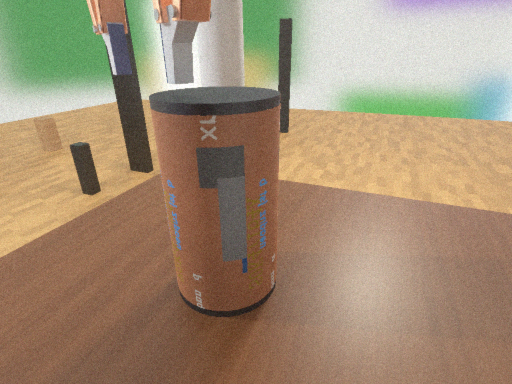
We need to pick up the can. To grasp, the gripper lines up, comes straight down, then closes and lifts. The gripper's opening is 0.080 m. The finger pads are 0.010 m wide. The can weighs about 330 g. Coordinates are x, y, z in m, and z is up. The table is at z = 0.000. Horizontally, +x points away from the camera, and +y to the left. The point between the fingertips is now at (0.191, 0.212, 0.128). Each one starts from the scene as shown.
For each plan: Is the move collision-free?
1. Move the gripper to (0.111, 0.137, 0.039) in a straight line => No
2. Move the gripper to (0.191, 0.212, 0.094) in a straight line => No
